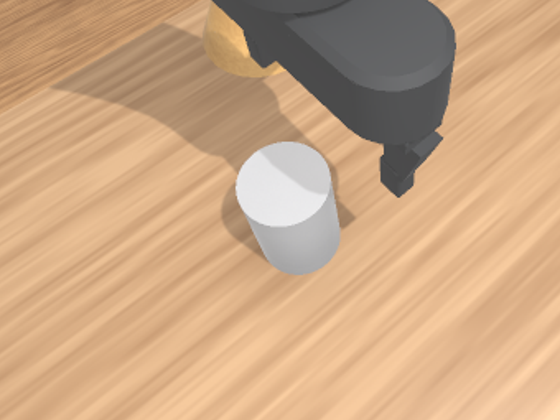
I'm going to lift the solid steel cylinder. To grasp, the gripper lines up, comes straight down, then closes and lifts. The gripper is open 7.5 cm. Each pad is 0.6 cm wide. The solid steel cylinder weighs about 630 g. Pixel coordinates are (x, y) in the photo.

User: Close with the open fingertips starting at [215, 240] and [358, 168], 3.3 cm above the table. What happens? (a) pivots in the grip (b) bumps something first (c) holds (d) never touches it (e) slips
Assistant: c
